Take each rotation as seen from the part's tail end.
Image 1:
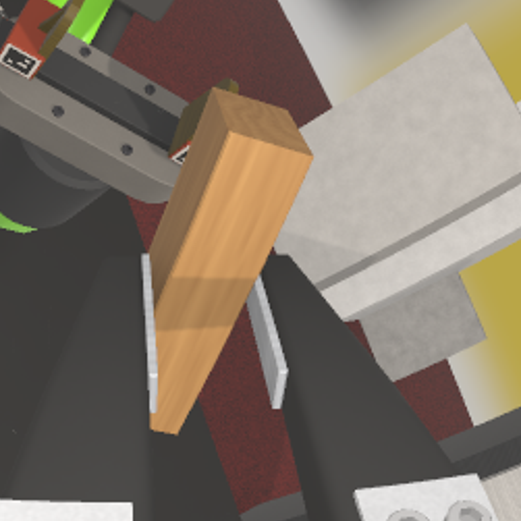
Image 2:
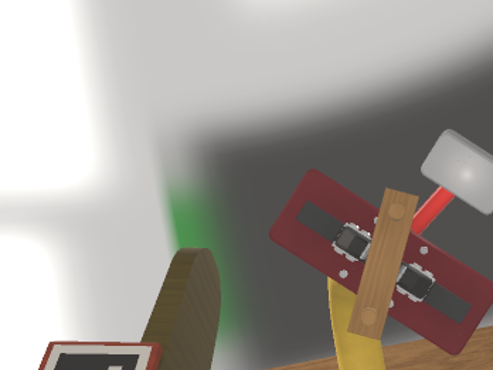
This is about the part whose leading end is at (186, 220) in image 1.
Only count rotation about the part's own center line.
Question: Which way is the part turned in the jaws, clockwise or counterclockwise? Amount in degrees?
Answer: 17 degrees clockwise
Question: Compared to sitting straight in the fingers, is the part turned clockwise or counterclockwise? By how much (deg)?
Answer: 17 degrees clockwise
